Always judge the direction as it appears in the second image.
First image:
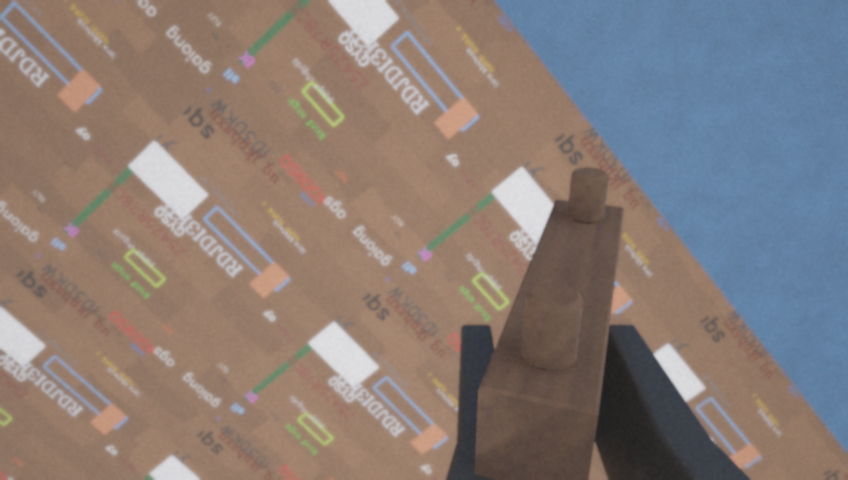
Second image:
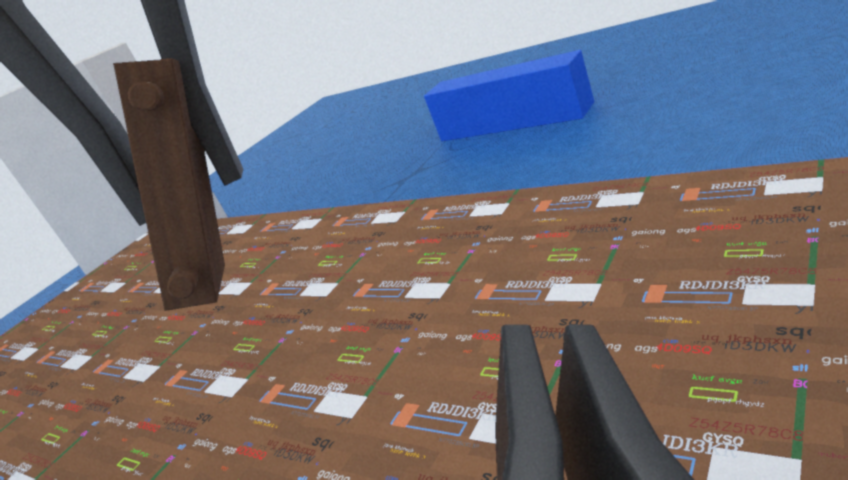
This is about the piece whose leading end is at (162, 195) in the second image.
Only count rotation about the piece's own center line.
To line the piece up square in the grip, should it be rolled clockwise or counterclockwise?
counterclockwise
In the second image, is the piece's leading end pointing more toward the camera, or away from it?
toward
